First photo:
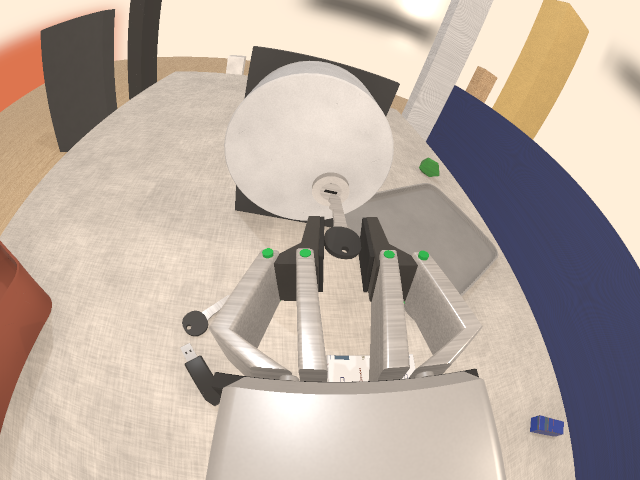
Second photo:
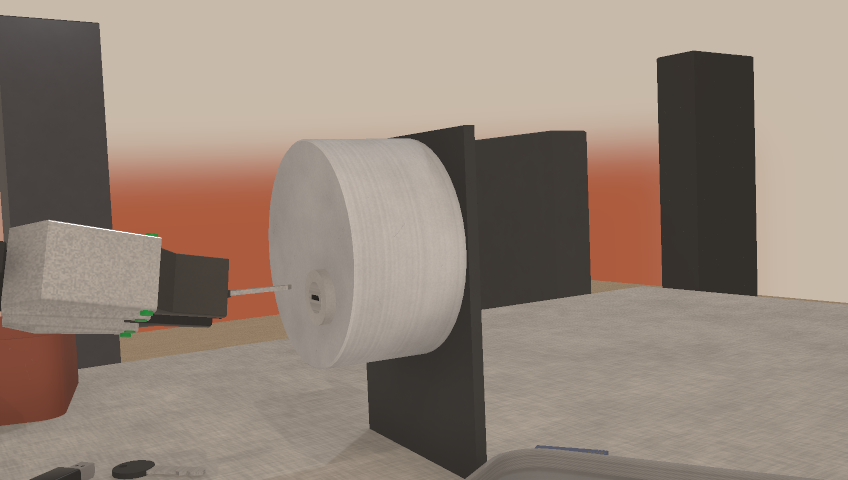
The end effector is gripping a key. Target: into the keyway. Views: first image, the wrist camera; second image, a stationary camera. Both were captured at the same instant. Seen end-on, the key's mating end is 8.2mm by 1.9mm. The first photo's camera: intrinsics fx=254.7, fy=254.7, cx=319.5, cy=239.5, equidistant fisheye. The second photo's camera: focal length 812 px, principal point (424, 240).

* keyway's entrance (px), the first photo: (330, 191)
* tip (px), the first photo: (332, 195)
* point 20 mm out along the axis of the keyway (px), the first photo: (332, 211)
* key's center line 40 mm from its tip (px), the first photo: (343, 244)
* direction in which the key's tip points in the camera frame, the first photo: [-0.10, -0.75, 0.66]
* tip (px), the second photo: (290, 286)
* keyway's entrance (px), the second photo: (315, 297)
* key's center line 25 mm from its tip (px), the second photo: (236, 292)
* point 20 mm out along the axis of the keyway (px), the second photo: (272, 302)
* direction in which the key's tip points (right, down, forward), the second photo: [0.82, -0.06, 0.57]
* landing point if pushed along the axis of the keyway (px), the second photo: (313, 284)
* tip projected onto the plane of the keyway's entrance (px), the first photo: (331, 184)
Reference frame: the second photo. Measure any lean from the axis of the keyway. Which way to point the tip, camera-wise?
Toward the camera.
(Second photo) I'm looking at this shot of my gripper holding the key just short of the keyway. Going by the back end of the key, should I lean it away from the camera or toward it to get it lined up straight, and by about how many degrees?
Away from the camera, 5.3°
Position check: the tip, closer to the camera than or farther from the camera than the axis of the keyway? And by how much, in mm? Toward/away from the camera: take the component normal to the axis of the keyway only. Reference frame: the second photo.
0 mm
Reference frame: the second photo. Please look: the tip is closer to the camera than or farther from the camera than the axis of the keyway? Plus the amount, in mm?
0 mm
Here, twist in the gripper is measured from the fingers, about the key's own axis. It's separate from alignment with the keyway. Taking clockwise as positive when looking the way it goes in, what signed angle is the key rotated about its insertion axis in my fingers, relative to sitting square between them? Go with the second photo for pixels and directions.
11.8°
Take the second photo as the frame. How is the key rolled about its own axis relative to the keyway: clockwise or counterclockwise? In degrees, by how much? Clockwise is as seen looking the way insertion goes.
counterclockwise, 3.3 degrees
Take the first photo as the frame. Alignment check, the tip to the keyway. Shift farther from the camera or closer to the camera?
farther
